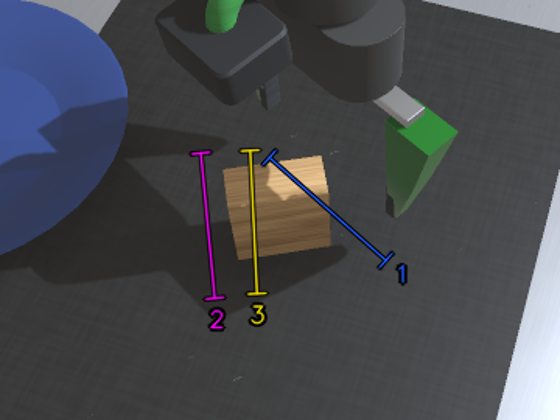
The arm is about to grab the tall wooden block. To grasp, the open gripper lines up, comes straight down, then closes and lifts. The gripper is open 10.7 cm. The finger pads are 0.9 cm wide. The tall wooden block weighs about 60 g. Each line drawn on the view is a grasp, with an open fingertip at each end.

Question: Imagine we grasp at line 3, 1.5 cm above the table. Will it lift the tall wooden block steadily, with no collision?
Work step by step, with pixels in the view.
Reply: Open fingertips: (250, 150) and (257, 293)
Way in: clear.
The fingers overlap it by 4.5 cm from their tips.
Width at the pads: 2.7 cm
Once gripped, the pads press on it head-on.
Weight: about 60 g
Center of mass: (278, 209), 1.7 cm horizontally from the middle of where it's gripped
The pads can hold that.
Answer: Yes
